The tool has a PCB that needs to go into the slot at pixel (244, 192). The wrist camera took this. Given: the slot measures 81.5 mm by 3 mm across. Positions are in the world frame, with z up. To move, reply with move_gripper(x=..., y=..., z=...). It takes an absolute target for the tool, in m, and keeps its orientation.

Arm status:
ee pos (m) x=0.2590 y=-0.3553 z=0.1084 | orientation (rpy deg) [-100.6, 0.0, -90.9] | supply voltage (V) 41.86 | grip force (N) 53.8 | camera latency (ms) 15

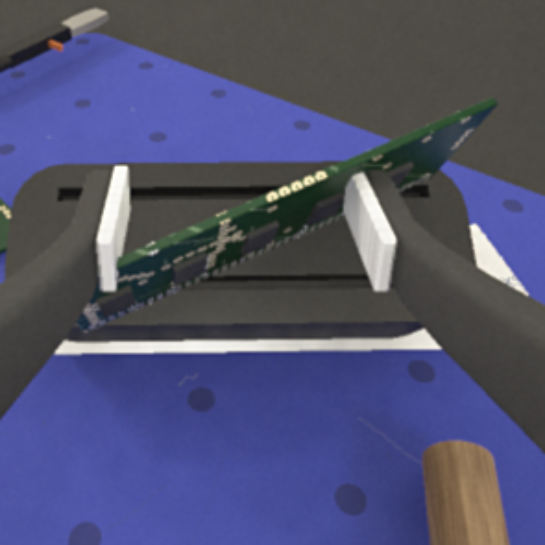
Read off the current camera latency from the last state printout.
15 ms
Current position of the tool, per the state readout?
x=0.2590 y=-0.3553 z=0.1084
